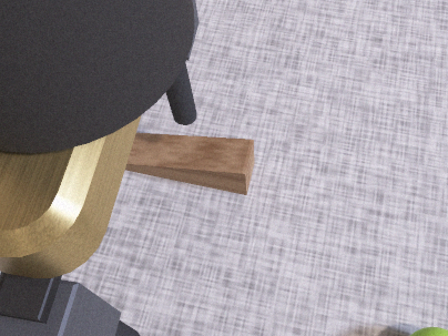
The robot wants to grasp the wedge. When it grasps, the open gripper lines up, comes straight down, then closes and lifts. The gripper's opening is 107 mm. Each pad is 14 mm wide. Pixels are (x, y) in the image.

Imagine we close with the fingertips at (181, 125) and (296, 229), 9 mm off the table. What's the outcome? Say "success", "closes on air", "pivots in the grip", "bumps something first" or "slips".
slips
